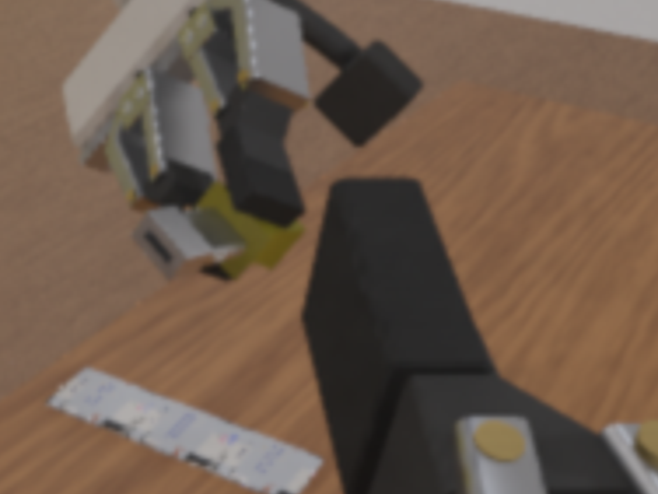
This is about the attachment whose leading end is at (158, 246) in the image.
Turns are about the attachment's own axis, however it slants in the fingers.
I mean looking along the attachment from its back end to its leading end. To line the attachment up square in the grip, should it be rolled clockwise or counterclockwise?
Counterclockwise
